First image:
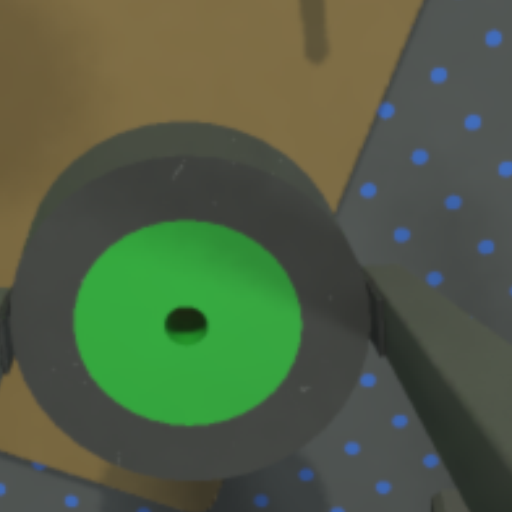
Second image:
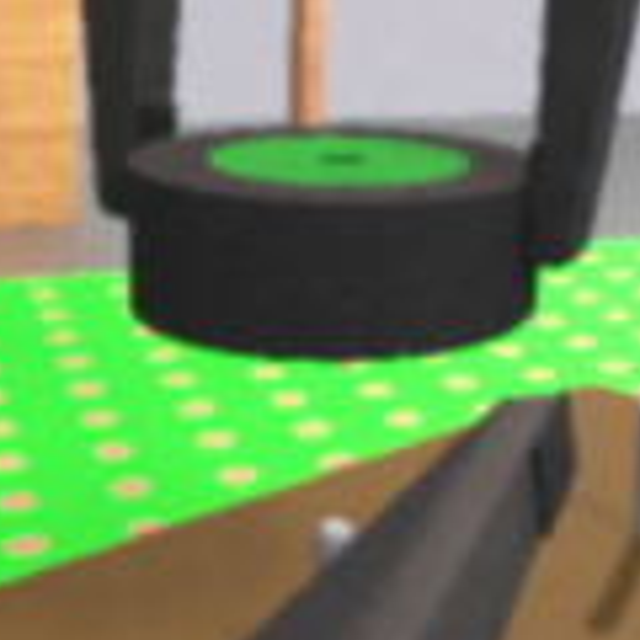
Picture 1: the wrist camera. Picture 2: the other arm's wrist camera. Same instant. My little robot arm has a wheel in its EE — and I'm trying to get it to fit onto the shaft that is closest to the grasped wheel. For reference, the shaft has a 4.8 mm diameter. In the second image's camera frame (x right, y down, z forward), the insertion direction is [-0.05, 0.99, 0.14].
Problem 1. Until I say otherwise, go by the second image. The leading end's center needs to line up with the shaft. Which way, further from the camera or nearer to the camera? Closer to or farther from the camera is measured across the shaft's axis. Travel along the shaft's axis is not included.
Nearer
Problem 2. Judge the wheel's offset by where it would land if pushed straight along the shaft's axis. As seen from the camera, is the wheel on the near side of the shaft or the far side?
far
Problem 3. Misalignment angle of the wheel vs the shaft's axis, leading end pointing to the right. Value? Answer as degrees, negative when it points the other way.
0
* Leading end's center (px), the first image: (181,271)
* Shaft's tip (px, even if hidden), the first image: (192,235)
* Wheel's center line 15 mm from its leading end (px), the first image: (185,312)
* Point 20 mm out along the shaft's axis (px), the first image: (197,278)
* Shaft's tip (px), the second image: (333,525)
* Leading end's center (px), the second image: (337,303)
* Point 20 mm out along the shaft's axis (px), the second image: (337,378)
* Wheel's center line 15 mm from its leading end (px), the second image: (340,192)
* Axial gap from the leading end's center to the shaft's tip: 28.4 mm
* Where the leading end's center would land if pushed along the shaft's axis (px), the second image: (332,507)
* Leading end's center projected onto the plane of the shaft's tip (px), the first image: (176,212)
